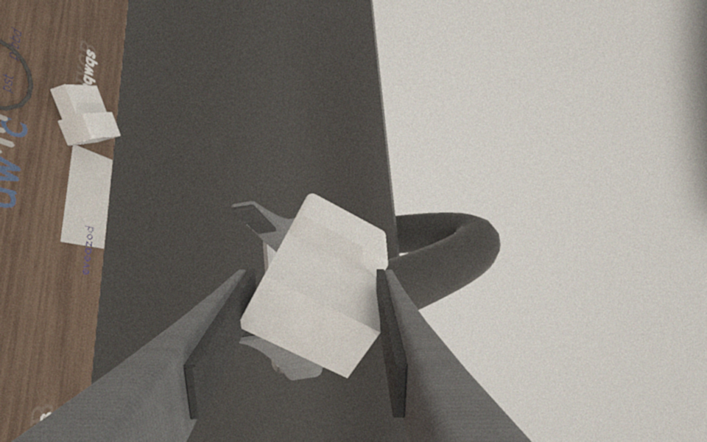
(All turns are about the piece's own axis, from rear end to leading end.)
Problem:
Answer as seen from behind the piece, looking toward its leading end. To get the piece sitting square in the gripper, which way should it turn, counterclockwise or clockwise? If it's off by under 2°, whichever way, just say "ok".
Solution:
counterclockwise
